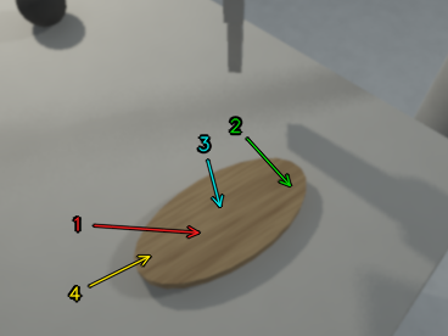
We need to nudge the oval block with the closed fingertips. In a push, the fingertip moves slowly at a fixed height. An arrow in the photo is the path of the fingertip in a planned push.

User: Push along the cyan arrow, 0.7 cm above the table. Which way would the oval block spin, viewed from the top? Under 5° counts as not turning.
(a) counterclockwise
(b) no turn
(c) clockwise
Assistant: b
